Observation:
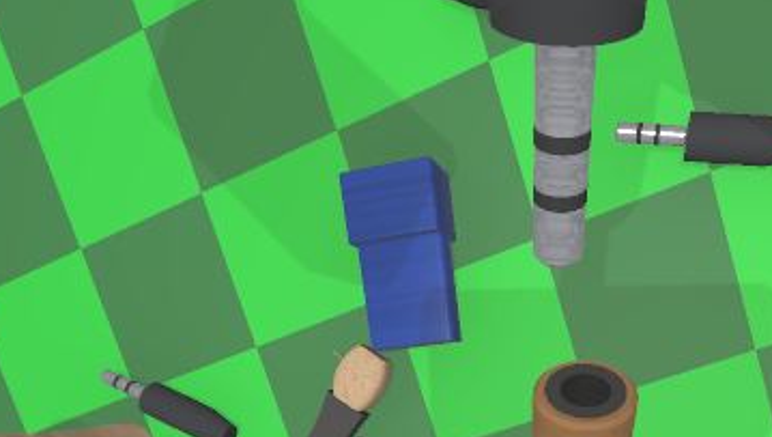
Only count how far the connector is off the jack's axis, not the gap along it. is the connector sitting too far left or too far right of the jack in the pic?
too far left

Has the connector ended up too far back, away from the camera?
Yes

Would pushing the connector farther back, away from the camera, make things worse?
Yes
